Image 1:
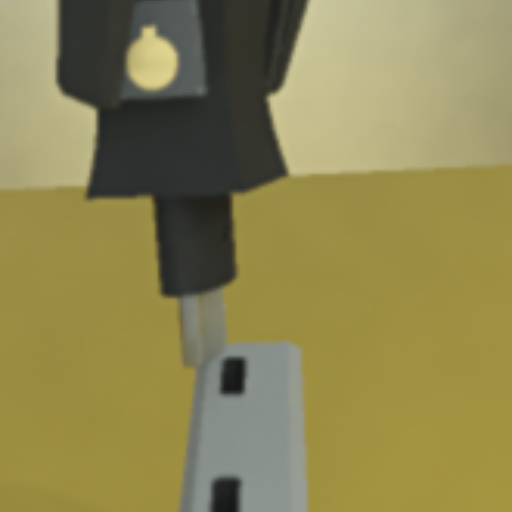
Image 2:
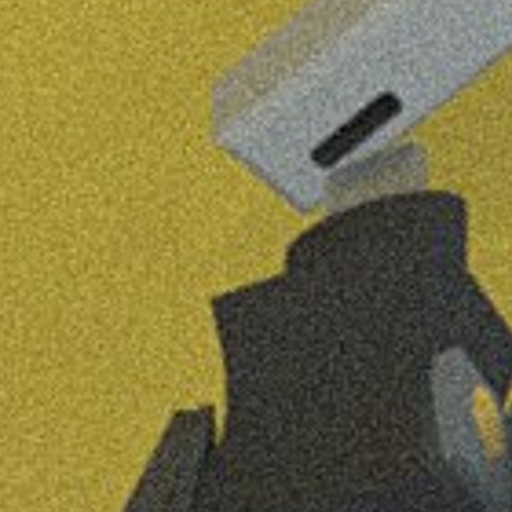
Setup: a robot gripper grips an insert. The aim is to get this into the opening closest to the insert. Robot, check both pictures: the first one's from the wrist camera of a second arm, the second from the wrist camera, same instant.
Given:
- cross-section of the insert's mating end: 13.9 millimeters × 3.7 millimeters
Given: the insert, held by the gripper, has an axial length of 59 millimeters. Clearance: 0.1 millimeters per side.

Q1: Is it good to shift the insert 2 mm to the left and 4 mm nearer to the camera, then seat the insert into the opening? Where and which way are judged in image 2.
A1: Not yet. Swing the insert's tail end 10° to the right and 8° nearer to the camera, pivoting on its tip. Turn it 13° anticlockwise, as seen from its tail end. Then make that move, and push it straight in.
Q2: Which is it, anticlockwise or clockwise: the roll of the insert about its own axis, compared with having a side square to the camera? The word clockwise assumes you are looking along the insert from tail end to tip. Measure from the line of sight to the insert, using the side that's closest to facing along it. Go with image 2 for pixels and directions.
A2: Anticlockwise
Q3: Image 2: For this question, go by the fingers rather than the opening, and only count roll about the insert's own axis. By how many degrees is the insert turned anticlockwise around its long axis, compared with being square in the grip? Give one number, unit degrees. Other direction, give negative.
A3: +26
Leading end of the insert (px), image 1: [205, 358]
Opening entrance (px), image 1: [233, 375]
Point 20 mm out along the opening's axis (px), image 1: [227, 255]
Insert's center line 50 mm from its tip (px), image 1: [180, 27]
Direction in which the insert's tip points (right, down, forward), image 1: [0.06, 0.98, 0.19]
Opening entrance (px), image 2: [356, 130]
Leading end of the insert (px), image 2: [378, 165]
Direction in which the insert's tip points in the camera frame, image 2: [-0.02, -0.65, 0.76]
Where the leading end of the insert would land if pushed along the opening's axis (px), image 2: [375, 152]
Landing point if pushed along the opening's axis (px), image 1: [206, 375]
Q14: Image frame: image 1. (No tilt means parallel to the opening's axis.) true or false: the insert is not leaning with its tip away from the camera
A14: true
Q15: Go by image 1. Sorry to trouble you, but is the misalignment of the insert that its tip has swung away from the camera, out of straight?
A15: No
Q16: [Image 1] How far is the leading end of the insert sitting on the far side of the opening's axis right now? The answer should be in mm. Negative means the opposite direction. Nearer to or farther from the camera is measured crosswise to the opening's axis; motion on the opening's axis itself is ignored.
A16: +1
